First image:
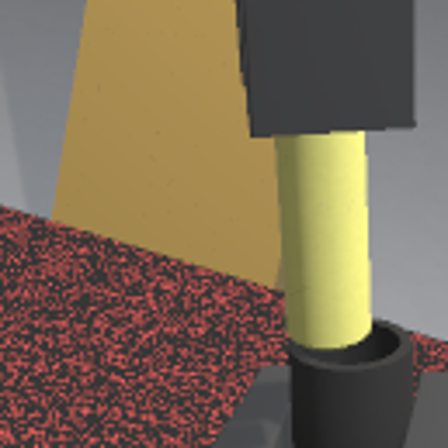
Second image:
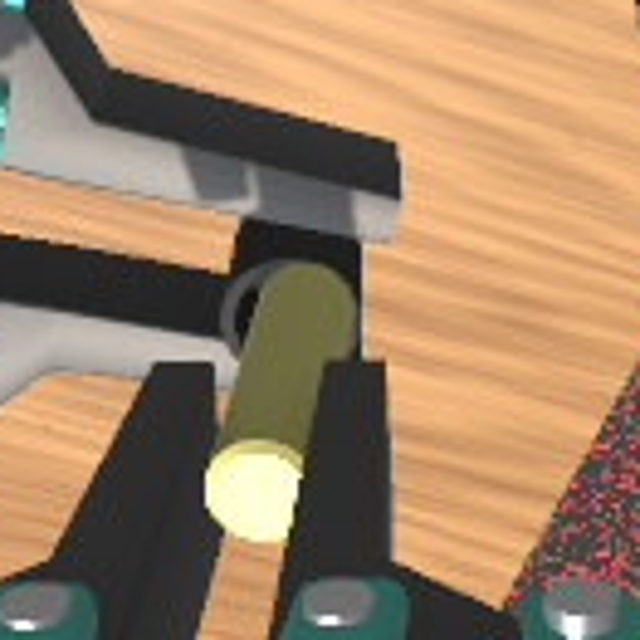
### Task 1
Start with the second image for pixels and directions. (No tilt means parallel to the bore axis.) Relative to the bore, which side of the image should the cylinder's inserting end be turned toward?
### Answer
Left
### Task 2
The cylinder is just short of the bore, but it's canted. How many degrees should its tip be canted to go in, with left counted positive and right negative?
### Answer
+3.8°
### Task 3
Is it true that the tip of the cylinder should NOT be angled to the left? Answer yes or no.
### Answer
no
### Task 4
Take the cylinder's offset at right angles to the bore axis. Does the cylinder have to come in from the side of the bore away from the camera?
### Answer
No
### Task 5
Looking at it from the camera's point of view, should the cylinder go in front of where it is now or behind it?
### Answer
behind
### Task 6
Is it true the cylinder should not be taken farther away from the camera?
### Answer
No
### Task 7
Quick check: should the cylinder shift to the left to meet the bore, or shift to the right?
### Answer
It should shift to the left.
